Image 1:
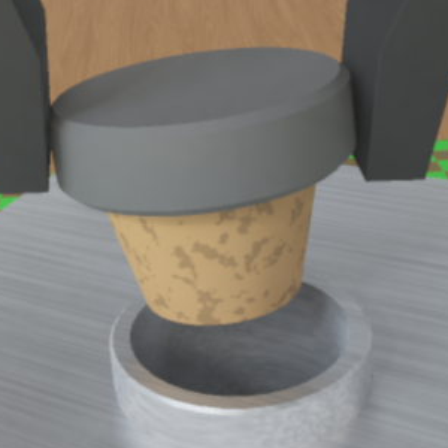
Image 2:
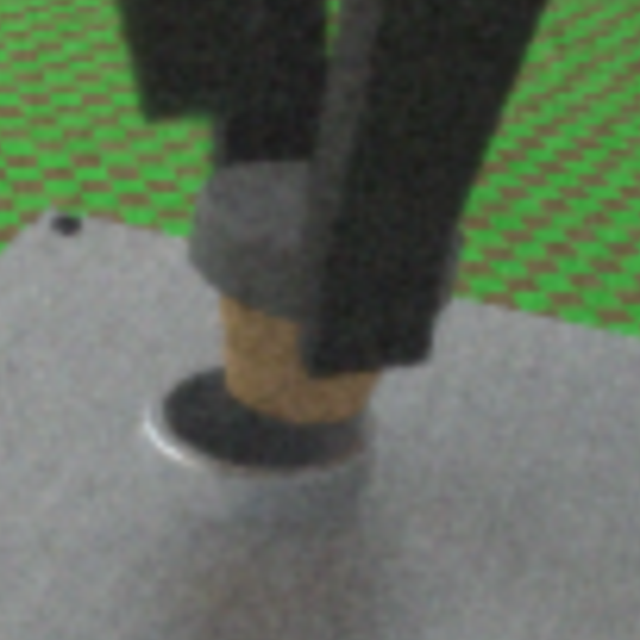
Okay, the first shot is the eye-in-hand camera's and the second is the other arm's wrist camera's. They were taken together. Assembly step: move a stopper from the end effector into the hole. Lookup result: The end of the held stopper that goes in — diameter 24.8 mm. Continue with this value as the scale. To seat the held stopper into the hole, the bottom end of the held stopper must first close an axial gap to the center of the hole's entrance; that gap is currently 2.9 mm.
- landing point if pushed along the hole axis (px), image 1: (224, 307)
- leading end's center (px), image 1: (222, 287)

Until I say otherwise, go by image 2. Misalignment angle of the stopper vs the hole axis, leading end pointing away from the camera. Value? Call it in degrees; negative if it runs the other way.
-5

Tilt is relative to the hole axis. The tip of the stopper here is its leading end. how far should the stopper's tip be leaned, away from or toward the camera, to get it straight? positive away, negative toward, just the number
+5°
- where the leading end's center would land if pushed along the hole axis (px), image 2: (294, 407)

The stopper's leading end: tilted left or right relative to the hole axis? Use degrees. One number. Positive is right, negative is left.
-5

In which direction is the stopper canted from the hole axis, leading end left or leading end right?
left
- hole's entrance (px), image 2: (262, 414)
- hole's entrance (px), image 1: (238, 328)
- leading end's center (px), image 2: (296, 388)
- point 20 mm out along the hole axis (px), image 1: (227, 174)
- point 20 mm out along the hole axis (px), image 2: (276, 277)

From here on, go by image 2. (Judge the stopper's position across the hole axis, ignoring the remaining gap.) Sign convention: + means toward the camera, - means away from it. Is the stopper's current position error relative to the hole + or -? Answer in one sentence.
The error is -.

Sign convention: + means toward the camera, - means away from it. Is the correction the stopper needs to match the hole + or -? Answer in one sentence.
The correction is +.

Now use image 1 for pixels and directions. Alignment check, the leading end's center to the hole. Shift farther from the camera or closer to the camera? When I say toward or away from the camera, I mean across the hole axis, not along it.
closer

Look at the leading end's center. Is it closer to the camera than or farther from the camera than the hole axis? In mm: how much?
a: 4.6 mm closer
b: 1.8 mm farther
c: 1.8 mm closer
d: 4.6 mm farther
d

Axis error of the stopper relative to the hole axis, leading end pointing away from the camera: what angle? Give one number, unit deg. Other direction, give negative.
-6

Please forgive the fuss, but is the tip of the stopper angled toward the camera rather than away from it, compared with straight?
Yes
